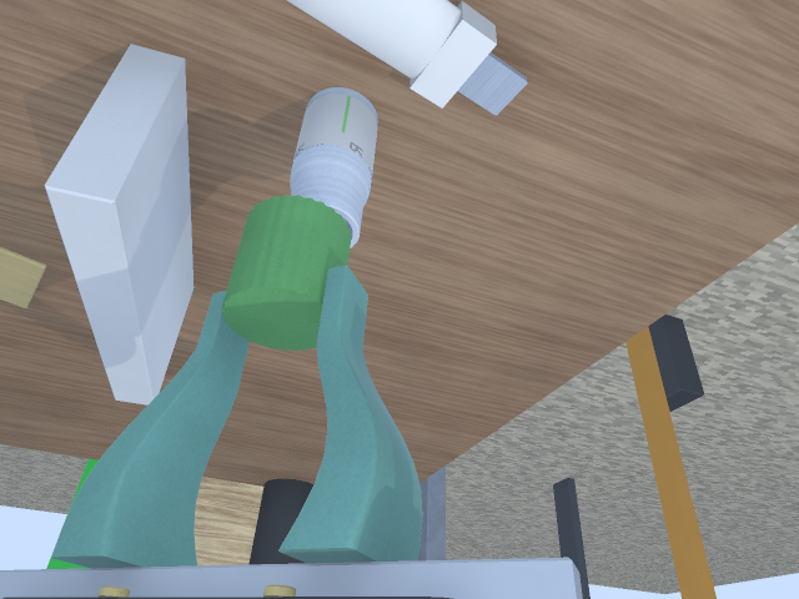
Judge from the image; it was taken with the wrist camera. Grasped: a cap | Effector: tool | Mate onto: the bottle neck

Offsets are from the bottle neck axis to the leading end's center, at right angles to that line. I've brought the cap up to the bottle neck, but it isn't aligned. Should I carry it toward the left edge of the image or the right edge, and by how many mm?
The right edge, 6 mm

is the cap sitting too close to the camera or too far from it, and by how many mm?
too close to the camera, 7 mm

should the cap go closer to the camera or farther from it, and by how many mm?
farther from the camera, 7 mm

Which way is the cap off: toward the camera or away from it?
Toward the camera, 7 mm.
